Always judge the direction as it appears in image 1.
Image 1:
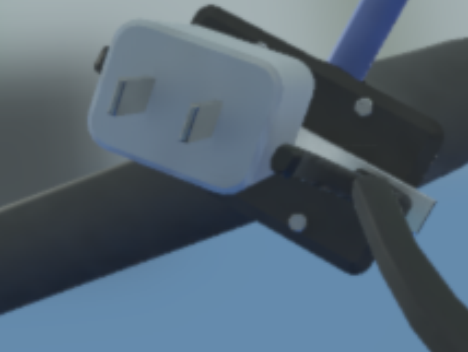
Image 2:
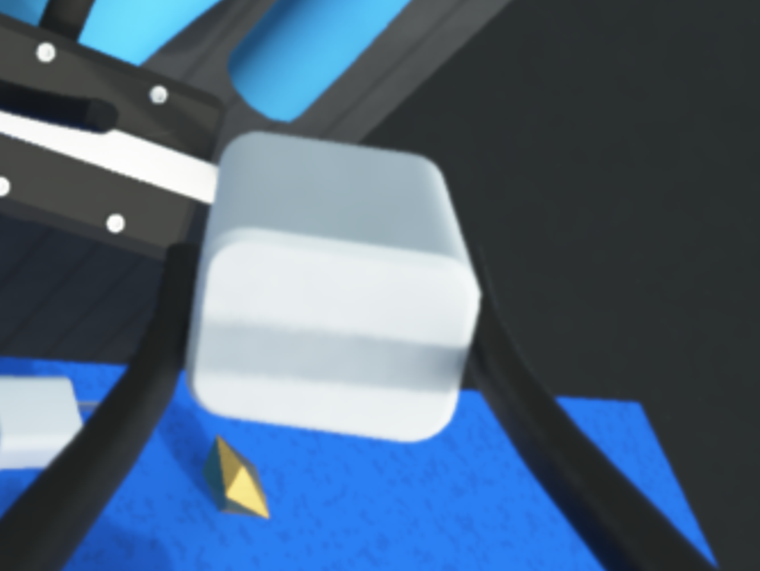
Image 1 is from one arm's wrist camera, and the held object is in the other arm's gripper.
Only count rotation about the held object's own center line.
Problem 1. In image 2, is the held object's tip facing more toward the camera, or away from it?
away
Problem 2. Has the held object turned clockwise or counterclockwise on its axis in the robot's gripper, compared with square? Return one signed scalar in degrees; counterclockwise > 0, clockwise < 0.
9
